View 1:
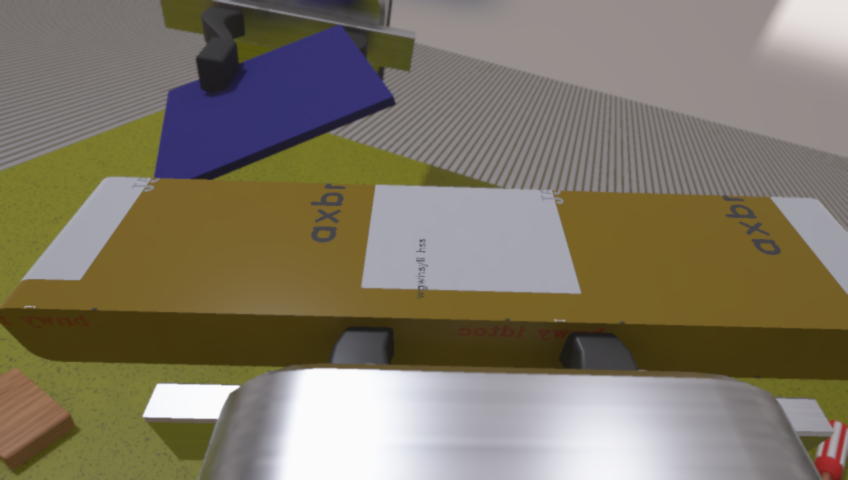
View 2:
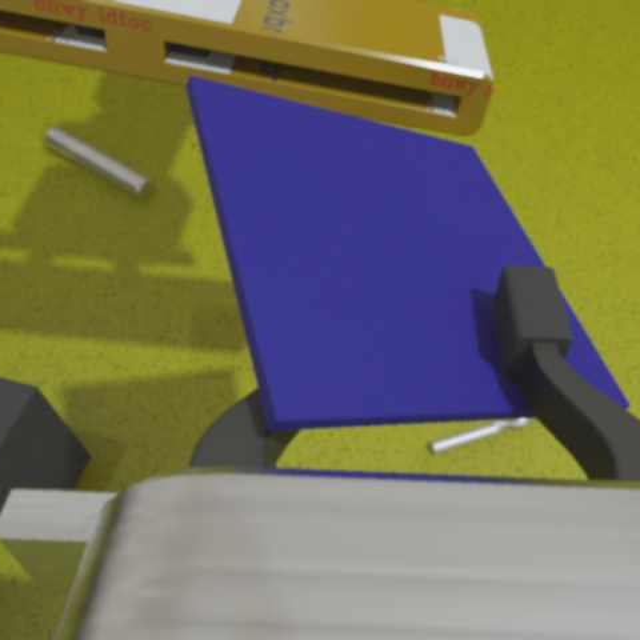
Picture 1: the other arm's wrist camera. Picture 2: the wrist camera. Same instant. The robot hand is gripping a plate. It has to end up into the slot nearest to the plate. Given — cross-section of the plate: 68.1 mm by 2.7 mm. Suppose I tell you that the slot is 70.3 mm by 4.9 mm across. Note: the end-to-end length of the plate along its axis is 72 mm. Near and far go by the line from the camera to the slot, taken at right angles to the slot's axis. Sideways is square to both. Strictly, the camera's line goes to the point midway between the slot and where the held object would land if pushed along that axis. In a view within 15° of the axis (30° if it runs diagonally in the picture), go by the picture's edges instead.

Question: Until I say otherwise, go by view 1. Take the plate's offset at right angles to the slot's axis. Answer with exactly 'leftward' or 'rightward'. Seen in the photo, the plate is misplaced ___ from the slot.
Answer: leftward
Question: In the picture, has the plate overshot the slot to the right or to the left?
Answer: It has overshot to the left.
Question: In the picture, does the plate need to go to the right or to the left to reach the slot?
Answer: It needs to go to the right.
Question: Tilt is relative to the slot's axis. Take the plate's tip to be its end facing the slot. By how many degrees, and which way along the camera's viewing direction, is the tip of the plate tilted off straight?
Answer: 13.6° toward the camera
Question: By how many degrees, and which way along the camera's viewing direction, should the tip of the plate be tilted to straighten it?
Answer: 13.6° away from the camera
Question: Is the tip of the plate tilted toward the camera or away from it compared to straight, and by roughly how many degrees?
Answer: Toward the camera, 13.6°
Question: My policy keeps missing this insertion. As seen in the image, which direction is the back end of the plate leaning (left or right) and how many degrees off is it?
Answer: Left, 15.6 degrees
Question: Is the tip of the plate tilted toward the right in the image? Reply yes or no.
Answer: yes
